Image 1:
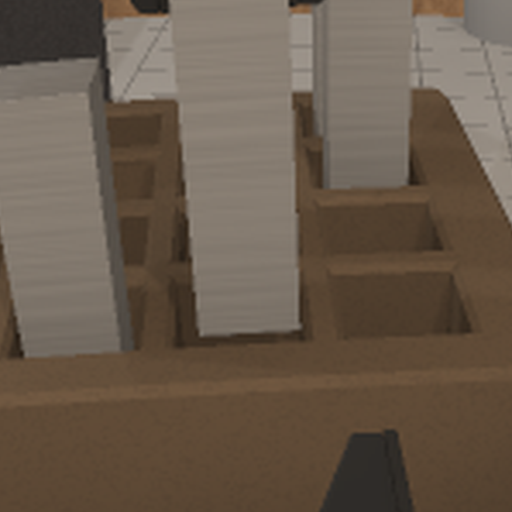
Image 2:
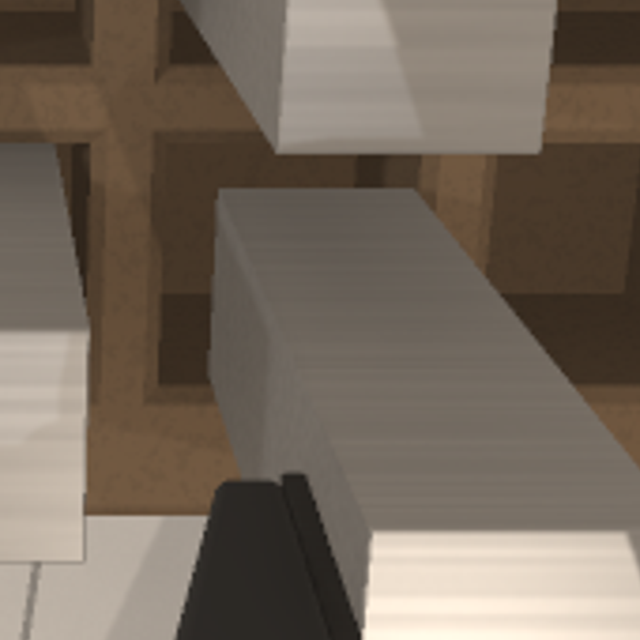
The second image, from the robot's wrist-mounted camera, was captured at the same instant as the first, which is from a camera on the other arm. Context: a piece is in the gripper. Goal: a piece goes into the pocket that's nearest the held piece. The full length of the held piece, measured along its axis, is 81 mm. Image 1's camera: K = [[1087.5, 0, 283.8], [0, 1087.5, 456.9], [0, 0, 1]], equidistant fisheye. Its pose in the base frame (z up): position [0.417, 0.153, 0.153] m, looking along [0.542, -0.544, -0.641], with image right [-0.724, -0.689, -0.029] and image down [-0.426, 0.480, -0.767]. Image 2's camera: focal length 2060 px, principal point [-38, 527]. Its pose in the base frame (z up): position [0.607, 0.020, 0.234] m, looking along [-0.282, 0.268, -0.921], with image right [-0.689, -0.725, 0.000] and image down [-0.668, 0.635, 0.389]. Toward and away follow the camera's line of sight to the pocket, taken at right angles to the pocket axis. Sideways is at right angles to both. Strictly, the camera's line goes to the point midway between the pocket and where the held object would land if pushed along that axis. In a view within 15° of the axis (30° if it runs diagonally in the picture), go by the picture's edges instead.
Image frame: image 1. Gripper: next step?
It's lined up and straight, so push it straight in.
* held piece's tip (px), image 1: [248, 306]
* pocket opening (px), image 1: [238, 305]
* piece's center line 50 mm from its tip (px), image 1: [233, 55]
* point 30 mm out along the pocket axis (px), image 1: [229, 161]
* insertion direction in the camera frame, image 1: [0.03, 0.77, 0.64]
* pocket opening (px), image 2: [289, 270]
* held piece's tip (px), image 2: [309, 283]
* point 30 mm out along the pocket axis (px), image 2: [342, 370]
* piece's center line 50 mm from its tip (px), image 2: [410, 477]
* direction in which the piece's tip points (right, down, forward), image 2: [0.01, -0.39, 0.92]
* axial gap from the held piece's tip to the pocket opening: 0.3 mm
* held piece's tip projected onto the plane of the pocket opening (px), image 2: [308, 282]
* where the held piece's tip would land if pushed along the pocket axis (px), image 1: [248, 308]
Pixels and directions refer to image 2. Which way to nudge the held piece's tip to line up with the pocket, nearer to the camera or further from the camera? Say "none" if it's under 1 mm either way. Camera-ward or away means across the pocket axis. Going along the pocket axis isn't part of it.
nearer
